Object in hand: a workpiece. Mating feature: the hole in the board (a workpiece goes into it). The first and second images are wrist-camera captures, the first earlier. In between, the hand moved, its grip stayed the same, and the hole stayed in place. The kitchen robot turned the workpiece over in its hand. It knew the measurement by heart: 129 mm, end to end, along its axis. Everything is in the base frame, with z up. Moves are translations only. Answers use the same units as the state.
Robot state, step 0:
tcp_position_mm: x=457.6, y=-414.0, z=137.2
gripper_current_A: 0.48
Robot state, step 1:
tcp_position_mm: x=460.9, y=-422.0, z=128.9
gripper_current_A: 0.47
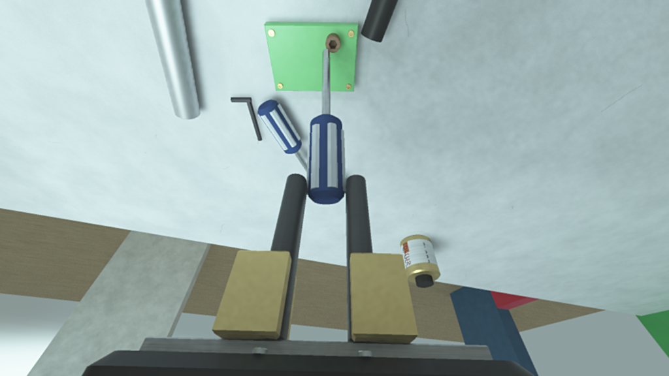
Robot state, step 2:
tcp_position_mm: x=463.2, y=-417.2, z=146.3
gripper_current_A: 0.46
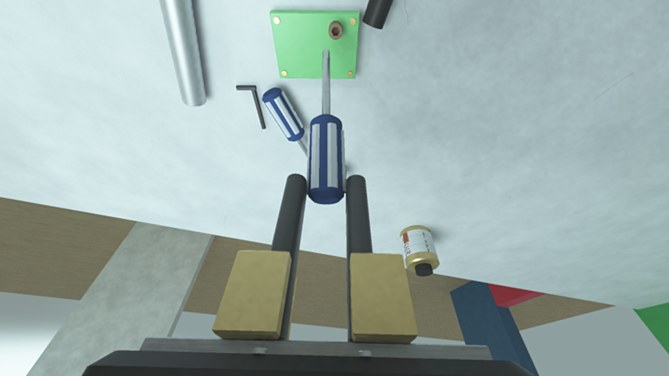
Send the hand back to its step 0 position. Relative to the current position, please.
x=-5.6, y=3.2, z=-9.1
